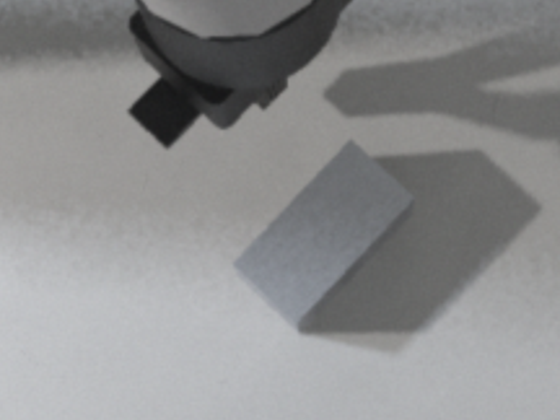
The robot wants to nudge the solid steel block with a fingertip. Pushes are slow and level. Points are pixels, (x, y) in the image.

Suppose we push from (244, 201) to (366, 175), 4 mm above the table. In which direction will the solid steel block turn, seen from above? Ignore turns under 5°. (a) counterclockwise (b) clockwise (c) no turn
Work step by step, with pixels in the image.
In the image, it goes mostly right.
The center of mass is at (324, 238). Projected to the push's height, it's at (325, 244).
The push's line passes above the center of mass.
Pushing right, above the center of mass, turns it clockwise.
Answer: b
